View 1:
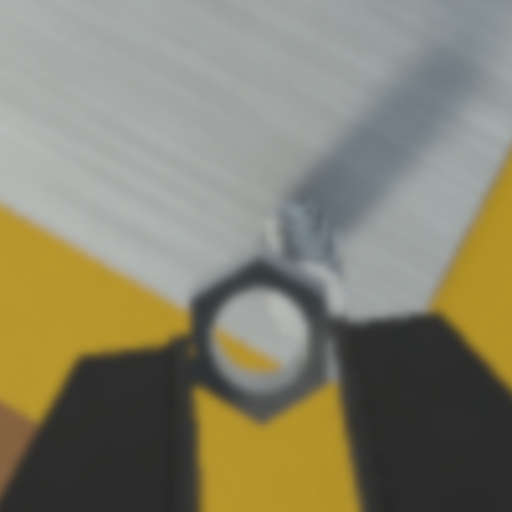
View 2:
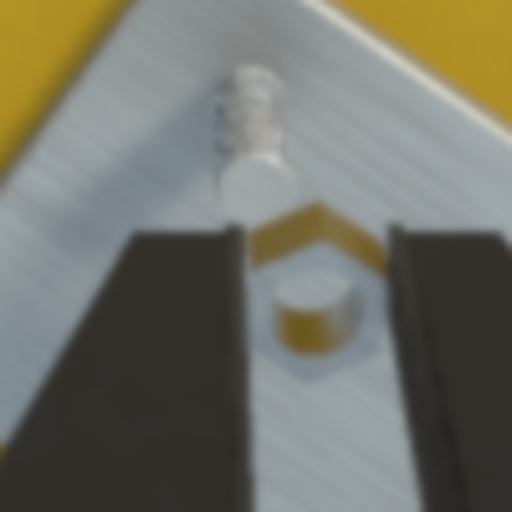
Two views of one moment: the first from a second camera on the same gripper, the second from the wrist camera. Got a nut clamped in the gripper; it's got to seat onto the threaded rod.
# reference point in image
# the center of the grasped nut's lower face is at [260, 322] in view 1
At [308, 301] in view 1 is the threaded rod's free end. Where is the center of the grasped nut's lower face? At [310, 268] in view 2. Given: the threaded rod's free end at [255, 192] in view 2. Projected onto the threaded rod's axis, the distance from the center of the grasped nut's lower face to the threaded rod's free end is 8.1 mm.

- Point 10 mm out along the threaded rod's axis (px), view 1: [314, 349]
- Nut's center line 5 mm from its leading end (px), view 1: [260, 340]
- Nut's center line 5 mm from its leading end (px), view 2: [315, 312]
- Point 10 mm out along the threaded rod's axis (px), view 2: [260, 261]
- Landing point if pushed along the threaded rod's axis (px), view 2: [303, 212]
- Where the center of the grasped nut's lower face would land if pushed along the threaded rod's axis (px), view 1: [257, 285]
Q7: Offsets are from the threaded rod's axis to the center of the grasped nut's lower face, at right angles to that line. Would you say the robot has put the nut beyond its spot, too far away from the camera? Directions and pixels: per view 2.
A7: Yes
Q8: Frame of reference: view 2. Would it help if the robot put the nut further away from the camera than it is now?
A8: No
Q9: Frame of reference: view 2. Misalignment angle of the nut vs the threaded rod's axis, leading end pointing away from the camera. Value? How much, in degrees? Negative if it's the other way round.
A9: -6
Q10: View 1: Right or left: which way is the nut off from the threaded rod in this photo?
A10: It's off to the left.
